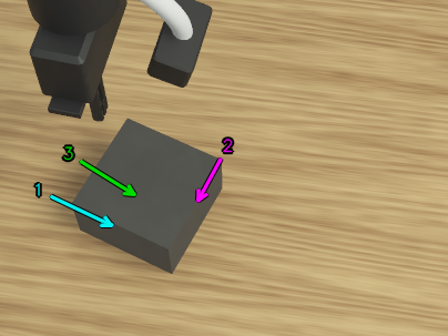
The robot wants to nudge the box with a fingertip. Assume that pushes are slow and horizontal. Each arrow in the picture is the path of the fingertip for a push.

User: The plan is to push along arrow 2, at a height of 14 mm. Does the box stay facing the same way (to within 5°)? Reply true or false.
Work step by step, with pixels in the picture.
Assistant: The push goes from (220, 159) to (198, 200).
In the picture, it goes mostly down.
The center of mass is at (149, 195). Projected to the push's height, it's at (150, 201).
The push's line passes right of the center of mass.
Pushing down, right of the center of mass, turns it clockwise.
Answer: false
